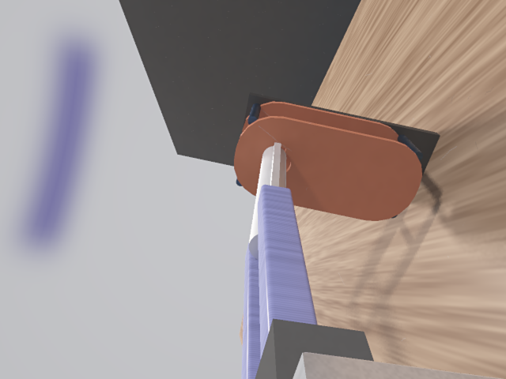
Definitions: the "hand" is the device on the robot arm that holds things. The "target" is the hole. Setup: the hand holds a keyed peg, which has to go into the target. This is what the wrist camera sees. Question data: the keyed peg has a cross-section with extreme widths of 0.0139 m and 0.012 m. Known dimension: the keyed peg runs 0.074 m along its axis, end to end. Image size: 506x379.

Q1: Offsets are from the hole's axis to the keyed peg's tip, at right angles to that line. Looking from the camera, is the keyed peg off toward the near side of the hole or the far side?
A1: Near side
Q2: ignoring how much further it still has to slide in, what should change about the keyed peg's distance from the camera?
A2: make it farther
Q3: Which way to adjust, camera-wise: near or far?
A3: Far.
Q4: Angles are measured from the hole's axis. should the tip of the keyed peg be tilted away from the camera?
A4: yes
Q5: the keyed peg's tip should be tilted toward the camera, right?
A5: no
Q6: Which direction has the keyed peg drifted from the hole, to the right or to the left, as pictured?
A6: It has drifted to the left.
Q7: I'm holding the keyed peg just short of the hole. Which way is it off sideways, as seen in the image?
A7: Left.
